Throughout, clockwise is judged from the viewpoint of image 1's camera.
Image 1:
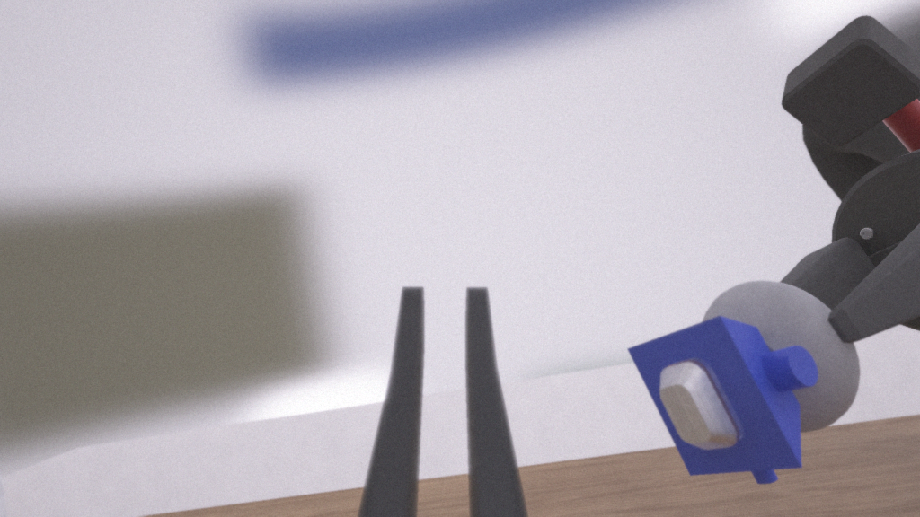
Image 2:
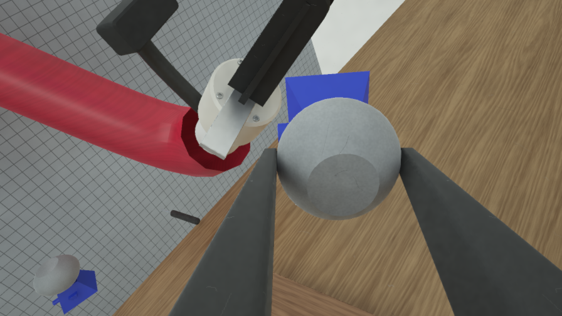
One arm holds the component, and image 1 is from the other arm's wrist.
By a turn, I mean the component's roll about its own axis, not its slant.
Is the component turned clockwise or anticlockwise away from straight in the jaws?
clockwise
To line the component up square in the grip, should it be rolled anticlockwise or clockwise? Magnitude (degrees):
anticlockwise, 4°
